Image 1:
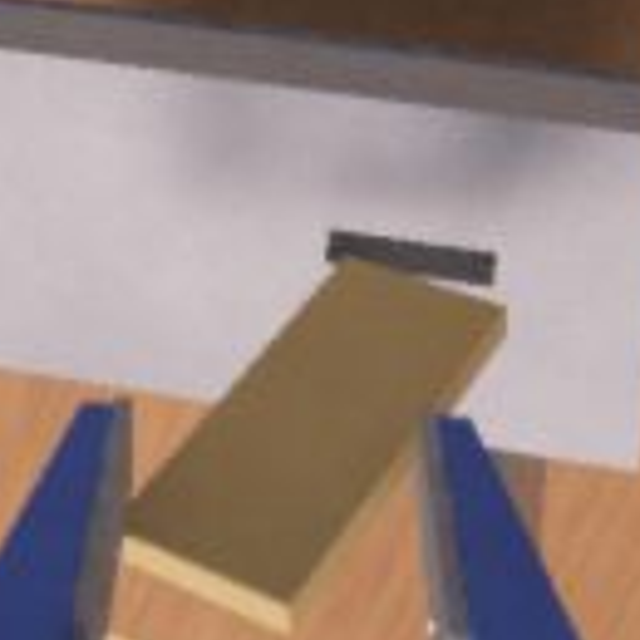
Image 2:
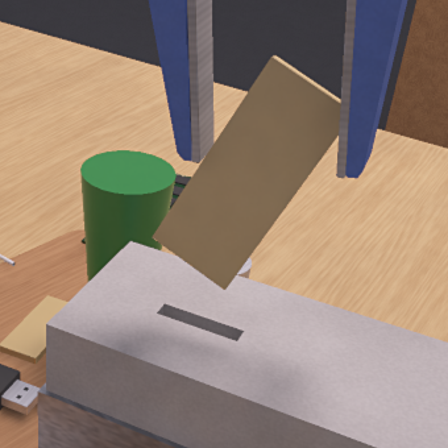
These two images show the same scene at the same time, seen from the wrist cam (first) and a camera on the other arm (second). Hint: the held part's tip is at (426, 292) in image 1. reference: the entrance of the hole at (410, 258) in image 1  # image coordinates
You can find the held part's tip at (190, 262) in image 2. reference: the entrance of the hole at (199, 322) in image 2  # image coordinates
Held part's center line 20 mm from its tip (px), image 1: (329, 414)
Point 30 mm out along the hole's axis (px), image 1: (386, 379)
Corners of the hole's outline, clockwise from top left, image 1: (328, 228), (497, 253), (493, 288), (324, 263)
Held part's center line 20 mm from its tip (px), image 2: (245, 182)
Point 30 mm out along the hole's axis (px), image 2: (215, 200)
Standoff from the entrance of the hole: 16.7 mm
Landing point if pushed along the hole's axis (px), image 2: (182, 326)
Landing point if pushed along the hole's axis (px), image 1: (436, 231)
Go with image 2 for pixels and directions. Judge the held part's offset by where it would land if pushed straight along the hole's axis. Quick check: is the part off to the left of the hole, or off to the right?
It's off to the left.
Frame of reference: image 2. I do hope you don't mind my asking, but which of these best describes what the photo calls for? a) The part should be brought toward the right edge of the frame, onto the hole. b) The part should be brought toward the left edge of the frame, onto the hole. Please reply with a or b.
a
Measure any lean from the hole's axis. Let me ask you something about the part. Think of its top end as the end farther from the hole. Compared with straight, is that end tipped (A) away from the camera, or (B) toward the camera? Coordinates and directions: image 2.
A
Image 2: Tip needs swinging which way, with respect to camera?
Away from the camera.
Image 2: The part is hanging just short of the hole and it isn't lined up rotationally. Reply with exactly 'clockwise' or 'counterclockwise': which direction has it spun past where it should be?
counterclockwise
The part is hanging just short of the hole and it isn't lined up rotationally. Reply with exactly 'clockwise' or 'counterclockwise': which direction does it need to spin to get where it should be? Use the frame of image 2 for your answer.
clockwise
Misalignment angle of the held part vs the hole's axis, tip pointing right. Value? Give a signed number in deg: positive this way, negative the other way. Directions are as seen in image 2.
-26
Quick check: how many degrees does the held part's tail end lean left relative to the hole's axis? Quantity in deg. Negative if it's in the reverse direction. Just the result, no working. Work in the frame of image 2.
-26
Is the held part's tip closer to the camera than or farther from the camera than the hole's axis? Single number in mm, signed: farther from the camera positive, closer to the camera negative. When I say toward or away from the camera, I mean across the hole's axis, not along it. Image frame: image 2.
-2.5
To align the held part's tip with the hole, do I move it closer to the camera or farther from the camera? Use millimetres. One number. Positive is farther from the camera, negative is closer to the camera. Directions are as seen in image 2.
+2.5
